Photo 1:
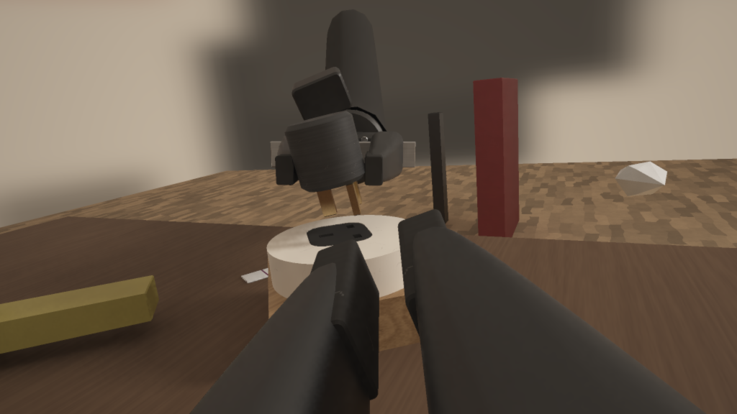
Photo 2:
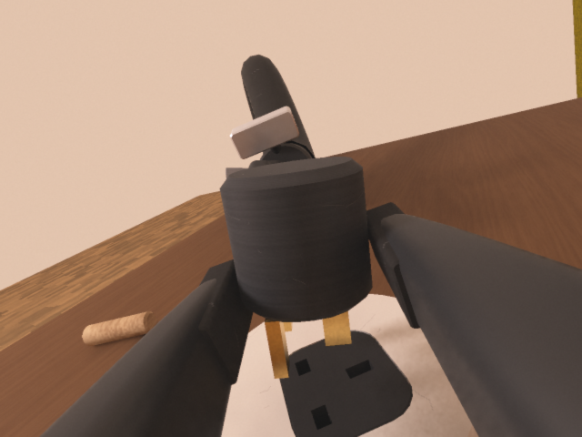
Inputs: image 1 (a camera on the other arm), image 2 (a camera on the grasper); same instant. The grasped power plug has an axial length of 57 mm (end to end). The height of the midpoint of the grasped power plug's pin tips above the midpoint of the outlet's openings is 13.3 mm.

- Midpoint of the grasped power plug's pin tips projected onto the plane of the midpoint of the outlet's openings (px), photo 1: [345, 233]

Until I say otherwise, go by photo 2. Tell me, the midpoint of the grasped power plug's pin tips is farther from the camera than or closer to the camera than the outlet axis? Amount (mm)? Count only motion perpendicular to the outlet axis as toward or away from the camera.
1.9 mm farther

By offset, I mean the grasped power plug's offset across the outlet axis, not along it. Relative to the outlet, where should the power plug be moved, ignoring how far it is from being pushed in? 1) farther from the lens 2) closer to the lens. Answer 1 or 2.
2
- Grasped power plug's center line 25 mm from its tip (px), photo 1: [331, 172]
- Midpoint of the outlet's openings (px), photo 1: [338, 233]

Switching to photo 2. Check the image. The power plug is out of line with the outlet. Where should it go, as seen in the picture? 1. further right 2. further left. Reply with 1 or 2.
1
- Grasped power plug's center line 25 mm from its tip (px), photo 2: [304, 272]

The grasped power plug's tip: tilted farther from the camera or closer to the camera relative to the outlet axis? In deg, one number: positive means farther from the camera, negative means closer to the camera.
-1

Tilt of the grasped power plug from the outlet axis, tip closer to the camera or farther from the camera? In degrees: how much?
1° closer
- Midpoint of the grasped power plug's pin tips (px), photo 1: [342, 212]
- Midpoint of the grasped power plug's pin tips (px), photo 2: [314, 344]

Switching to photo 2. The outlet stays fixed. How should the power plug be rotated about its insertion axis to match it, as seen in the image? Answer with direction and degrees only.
counterclockwise 15 degrees

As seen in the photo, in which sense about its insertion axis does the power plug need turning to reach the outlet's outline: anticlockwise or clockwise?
anticlockwise

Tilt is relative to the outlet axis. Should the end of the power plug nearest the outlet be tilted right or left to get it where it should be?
right
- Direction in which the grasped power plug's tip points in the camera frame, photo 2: [0.14, 0.96, 0.25]
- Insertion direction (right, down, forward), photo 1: [0.09, 0.97, 0.24]
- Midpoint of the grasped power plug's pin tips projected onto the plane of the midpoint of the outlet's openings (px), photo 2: [325, 377]
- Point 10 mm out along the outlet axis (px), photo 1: [336, 217]
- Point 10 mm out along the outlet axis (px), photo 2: [330, 352]
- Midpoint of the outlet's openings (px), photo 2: [338, 377]
